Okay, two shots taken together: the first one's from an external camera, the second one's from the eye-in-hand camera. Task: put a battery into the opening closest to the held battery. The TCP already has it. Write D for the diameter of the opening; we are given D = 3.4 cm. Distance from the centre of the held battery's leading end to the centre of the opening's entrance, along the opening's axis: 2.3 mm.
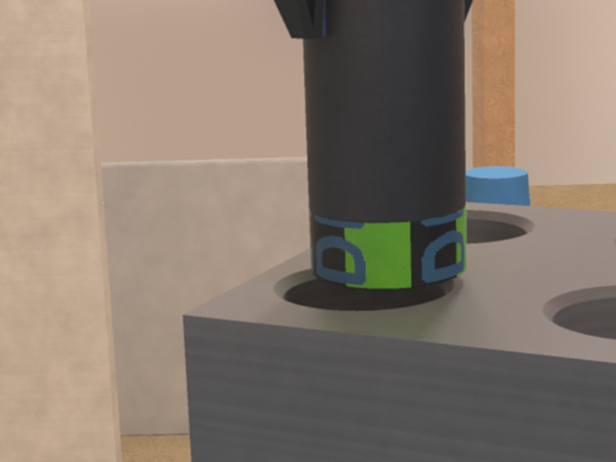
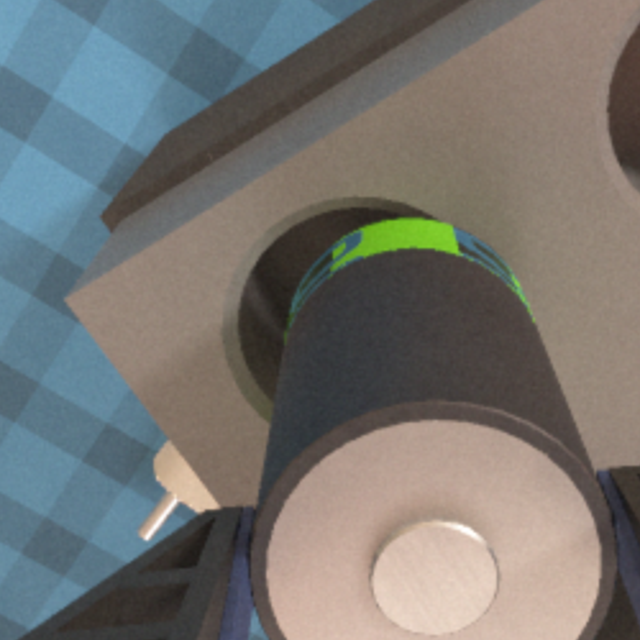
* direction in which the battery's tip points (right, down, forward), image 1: [0.04, 0.97, 0.22]
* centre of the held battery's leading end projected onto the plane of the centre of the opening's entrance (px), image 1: (388, 279)
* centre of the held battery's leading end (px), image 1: (388, 269)
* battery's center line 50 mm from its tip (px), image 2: (427, 513)
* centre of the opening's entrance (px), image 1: (363, 285)
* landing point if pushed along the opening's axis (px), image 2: (408, 329)
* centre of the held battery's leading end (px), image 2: (409, 335)

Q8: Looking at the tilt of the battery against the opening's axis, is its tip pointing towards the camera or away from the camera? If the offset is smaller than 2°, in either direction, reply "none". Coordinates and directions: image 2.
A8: none
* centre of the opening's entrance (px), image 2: (360, 331)

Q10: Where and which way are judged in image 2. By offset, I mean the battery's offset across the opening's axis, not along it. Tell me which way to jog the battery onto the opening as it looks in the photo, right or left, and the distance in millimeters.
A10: Left, 6.6 millimeters

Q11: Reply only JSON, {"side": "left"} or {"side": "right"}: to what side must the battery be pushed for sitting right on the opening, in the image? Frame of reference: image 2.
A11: {"side": "left"}
